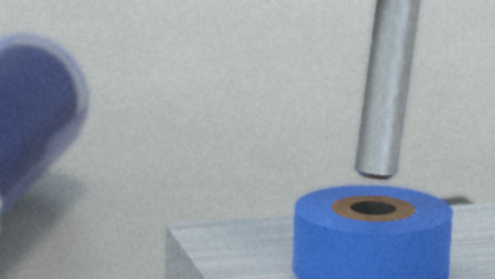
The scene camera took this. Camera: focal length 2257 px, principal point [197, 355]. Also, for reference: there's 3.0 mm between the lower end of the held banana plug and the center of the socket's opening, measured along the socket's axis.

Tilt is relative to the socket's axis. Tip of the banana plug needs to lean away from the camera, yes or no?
Yes
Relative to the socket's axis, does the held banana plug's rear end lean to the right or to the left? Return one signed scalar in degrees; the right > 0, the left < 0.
+5
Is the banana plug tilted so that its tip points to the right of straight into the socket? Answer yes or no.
no
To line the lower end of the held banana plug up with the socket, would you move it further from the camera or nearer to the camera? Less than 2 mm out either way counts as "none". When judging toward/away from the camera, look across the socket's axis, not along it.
none
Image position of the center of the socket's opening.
[373, 208]
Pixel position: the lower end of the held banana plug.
[374, 177]
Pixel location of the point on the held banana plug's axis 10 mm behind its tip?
[389, 68]
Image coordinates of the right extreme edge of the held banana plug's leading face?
[390, 178]
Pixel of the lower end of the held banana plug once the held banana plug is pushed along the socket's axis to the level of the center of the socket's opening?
[373, 208]
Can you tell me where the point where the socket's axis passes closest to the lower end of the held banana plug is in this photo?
[374, 177]
